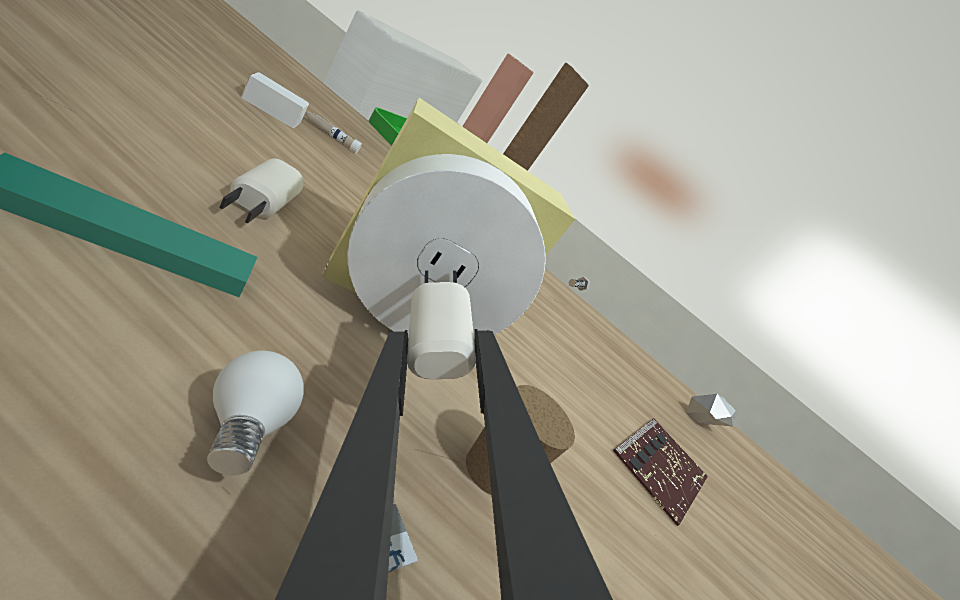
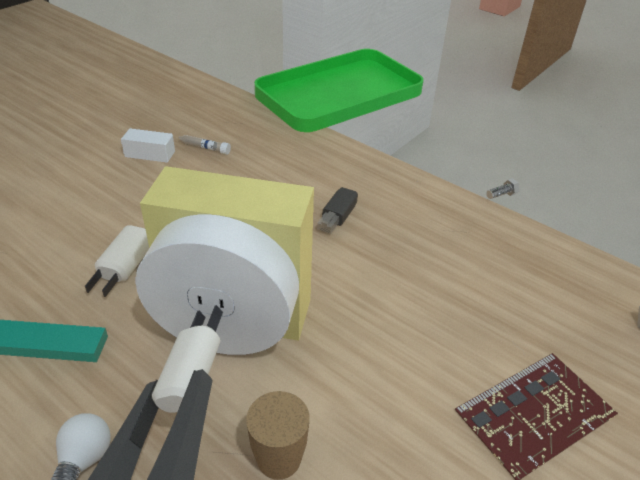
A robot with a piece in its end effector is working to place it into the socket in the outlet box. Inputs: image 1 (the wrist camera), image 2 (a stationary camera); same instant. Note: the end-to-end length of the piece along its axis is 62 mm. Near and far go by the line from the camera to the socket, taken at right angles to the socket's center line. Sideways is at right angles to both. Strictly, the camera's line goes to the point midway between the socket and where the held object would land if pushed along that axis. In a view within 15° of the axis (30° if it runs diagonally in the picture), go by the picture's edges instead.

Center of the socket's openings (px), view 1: (448, 265)
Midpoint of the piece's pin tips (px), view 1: (440, 276)
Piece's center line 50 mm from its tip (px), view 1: (441, 344)
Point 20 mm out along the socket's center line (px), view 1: (447, 287)
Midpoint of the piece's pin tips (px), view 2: (210, 310)
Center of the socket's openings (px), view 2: (210, 301)
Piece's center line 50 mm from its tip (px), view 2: (180, 384)
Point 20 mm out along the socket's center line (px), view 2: (198, 328)
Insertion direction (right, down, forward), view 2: [0.19, -0.65, 0.74]
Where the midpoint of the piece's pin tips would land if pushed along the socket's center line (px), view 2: (211, 309)
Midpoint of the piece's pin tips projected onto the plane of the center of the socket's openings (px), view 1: (440, 274)
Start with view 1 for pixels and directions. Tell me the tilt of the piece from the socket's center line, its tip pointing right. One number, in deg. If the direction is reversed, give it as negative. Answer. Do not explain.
-1
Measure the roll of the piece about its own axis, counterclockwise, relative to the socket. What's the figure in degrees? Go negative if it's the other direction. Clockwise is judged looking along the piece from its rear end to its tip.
32
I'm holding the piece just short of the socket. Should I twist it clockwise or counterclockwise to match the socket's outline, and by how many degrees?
Clockwise, 32 degrees.
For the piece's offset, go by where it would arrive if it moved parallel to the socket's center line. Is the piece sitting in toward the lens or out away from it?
out
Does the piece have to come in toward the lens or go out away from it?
in
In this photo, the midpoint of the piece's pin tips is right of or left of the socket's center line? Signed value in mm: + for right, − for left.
-3.2
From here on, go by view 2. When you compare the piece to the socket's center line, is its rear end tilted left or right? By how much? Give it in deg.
Right, 1°
